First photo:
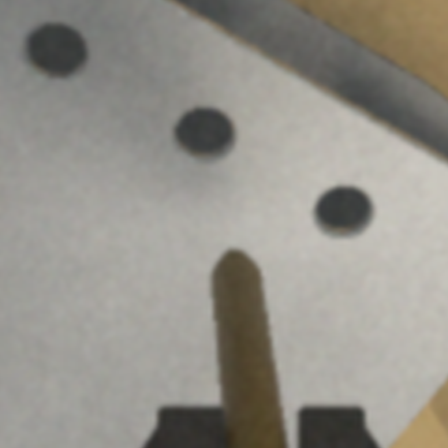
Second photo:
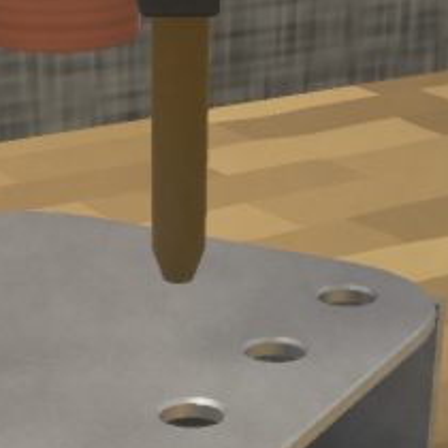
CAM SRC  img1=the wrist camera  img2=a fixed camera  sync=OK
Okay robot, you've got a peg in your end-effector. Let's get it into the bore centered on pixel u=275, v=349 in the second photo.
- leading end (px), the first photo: [234, 260]
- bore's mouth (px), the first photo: [204, 135]
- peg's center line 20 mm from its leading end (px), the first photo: [244, 347]
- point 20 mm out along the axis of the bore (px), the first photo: [203, 205]
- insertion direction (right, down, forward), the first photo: [-0.04, -0.40, 0.92]
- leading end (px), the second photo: [178, 277]
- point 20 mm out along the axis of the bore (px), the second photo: [280, 203]
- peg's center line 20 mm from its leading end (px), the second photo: [179, 124]
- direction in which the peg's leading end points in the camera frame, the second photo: [-0.02, 0.84, 0.55]
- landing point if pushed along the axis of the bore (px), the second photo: [177, 362]
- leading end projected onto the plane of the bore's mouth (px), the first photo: [232, 217]

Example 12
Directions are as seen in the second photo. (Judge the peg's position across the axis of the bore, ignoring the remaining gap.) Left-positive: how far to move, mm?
-13 mm

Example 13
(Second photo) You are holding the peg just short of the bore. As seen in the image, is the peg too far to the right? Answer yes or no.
No

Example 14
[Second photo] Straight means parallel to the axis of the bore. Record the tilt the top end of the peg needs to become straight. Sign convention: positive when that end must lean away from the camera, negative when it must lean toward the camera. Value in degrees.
3°

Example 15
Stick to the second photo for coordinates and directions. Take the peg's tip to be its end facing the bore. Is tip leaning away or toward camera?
away

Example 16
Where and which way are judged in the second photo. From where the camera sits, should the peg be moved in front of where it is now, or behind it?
behind

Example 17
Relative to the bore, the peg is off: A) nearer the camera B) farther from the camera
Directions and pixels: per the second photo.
A
